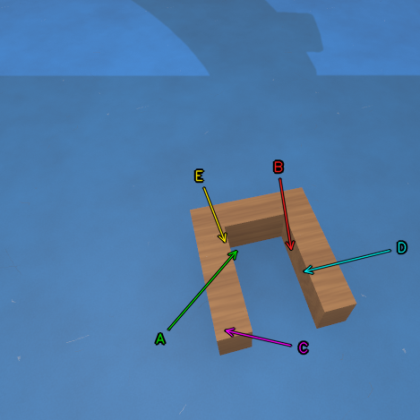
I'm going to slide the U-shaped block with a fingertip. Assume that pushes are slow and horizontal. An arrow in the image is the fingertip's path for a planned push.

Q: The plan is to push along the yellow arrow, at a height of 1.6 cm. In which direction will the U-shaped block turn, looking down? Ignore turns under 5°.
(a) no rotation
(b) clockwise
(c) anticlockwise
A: c
